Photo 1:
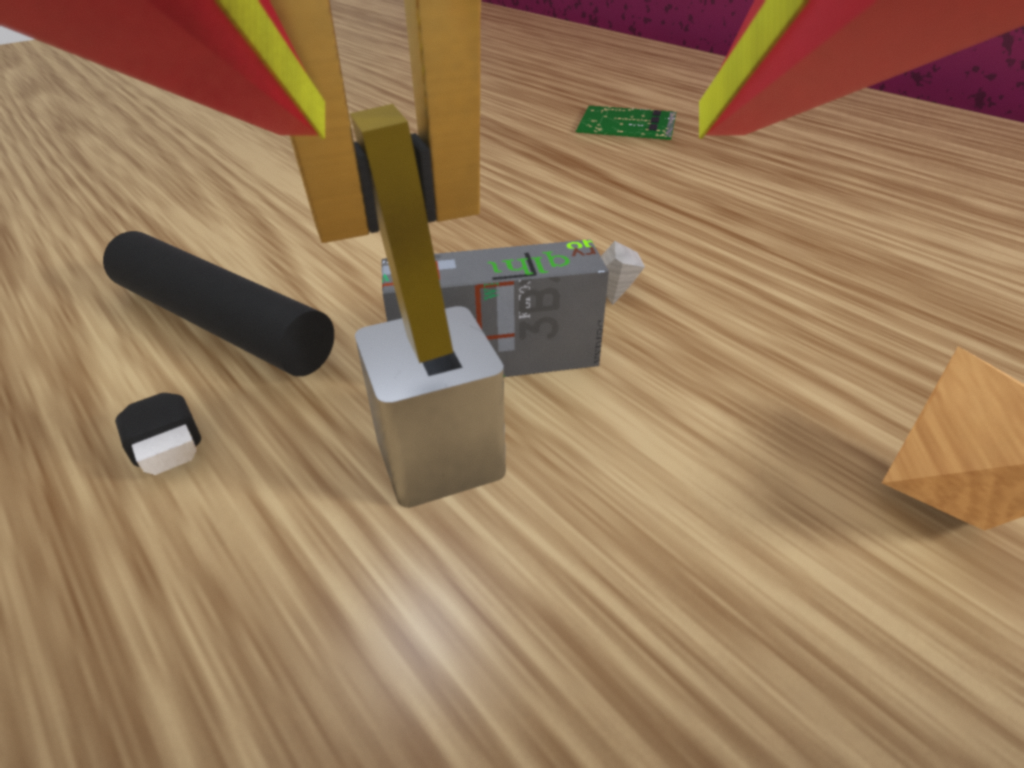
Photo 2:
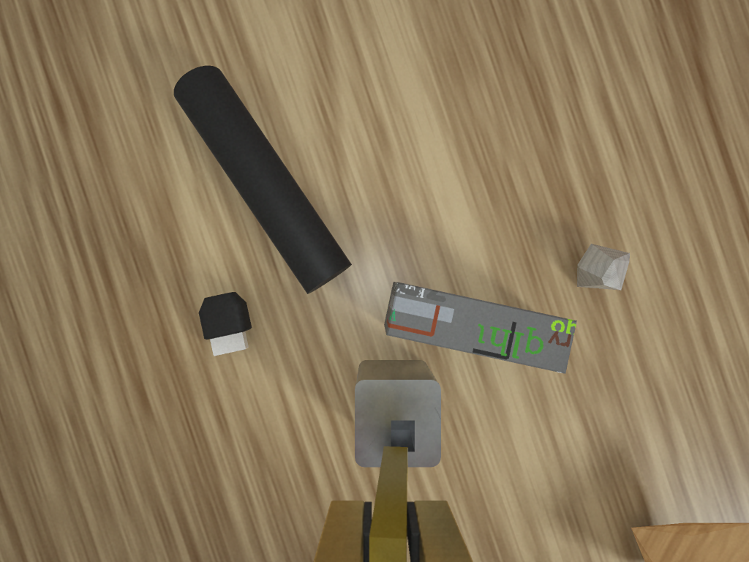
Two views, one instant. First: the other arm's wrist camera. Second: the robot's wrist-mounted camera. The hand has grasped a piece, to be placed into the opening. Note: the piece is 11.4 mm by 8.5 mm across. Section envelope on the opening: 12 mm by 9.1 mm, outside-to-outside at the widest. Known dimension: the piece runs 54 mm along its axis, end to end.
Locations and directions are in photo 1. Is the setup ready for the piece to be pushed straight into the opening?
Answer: No. Tilt the piece's tail end 4.9 degrees right, pivoting on its tip. Shift the piece 1.9 mm right and 6.6 mm to the far side. Then slide it straight in.
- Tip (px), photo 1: (429, 344)
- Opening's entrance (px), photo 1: (438, 358)
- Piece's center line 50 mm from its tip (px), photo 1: (382, 138)
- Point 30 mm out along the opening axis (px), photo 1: (427, 256)
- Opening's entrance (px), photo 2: (402, 436)
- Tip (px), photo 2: (395, 462)
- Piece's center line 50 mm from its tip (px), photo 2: (388, 551)
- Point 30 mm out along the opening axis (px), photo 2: (409, 472)
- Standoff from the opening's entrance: 9.7 mm
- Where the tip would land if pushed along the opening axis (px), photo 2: (394, 451)
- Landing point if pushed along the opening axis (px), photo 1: (433, 375)

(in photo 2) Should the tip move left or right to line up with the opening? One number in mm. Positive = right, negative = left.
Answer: 4.1

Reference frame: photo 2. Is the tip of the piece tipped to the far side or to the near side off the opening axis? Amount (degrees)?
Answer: Far side, 1.2 degrees

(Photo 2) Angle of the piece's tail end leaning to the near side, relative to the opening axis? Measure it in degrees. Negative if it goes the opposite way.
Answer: 1.2
